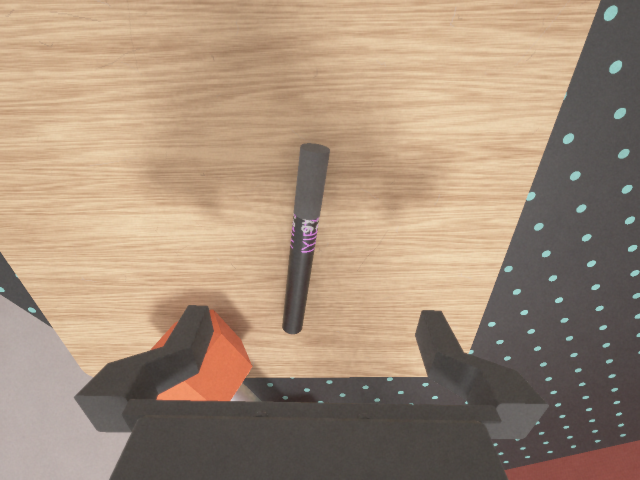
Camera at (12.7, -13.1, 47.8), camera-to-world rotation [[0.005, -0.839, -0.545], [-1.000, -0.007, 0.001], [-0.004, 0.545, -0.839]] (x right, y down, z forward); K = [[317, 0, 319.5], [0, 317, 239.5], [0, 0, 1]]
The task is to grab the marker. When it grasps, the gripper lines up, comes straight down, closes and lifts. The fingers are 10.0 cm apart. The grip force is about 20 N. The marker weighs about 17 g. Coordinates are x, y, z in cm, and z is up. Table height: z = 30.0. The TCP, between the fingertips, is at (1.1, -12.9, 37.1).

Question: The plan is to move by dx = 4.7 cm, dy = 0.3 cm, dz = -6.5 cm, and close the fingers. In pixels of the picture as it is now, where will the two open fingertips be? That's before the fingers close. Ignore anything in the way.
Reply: (224, 176) and (397, 181)

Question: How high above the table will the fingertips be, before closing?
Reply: 0.6 cm

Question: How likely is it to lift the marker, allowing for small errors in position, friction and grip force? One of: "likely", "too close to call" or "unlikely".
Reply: likely
